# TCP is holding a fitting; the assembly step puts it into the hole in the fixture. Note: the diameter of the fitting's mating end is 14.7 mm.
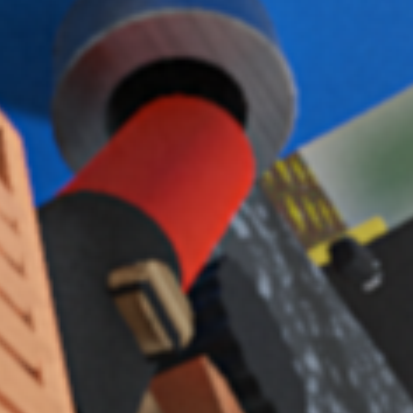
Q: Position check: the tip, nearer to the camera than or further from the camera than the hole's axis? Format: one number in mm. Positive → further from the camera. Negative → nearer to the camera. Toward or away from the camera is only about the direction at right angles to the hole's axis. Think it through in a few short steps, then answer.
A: Tip at (189,157), hole at (175,118)
Gap along the axis ≈ 5.4 mm
Pushed straight in, it lands at (184,129)
Its miss has a component of 12.1 px further from the camera
Scale that way ≈ 7.34 px/mm
Offset = 12.1 / 7.34 = 1.6 mm
So: 1.6
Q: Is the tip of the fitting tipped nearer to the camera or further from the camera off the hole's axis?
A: Further
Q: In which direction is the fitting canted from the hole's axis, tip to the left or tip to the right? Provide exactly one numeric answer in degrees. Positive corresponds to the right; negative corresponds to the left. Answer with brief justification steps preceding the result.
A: Tip at (189,157)
30 mm back along its center line: (67,305)
If it were straight, that would be at (223,361)
The difference has a component of 144.6 px to the left
At about 12.2 px/mm, that's 144.6 / 12.2 = 11.9 mm
Its rear end leans asin(11.9 / 30) = 23° that way, so its tip points to the right
So: 23
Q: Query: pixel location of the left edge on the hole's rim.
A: (105,130)
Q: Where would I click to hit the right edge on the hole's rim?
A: (244,106)
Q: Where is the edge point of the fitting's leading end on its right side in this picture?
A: (251,156)
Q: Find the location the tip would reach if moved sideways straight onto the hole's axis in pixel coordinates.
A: (179,146)
